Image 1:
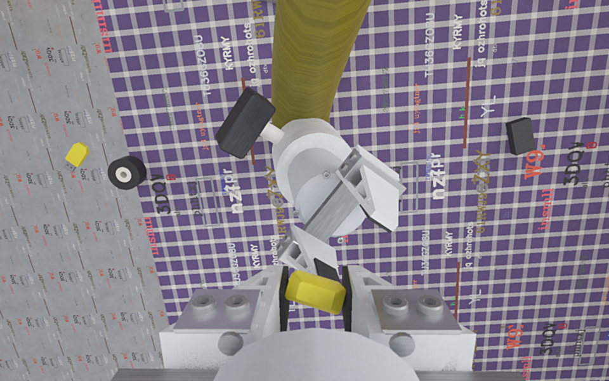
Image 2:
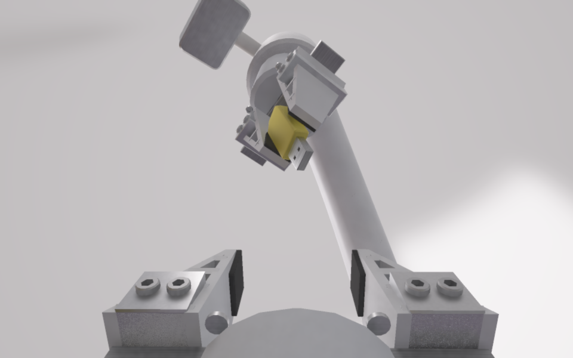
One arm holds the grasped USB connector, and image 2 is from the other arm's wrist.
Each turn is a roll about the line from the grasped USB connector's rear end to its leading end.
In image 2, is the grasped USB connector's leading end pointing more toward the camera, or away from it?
Toward
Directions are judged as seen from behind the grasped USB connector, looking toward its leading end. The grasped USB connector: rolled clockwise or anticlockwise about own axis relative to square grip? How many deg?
17 degrees clockwise
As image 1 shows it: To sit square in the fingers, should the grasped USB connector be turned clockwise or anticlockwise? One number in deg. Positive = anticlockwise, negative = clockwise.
17
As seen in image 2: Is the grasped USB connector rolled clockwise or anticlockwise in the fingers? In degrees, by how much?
17 degrees anticlockwise
